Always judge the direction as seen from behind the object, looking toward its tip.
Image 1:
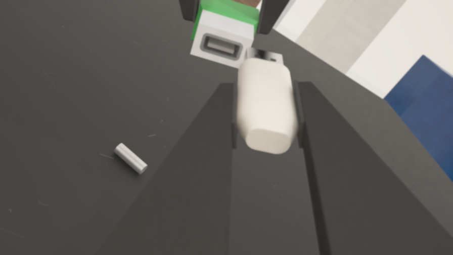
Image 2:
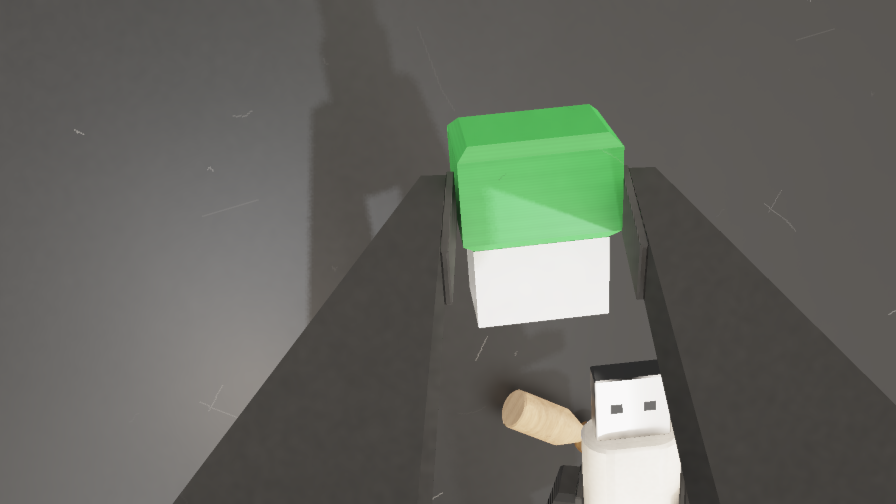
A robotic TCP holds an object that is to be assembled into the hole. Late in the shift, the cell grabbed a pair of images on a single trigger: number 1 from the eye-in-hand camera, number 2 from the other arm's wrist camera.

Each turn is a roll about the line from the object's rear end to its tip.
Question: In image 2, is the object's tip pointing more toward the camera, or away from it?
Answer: Toward

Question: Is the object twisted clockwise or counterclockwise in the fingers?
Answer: Clockwise

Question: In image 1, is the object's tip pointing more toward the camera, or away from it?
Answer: Away

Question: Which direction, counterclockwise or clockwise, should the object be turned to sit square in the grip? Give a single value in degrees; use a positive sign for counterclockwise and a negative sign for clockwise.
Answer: +15.8
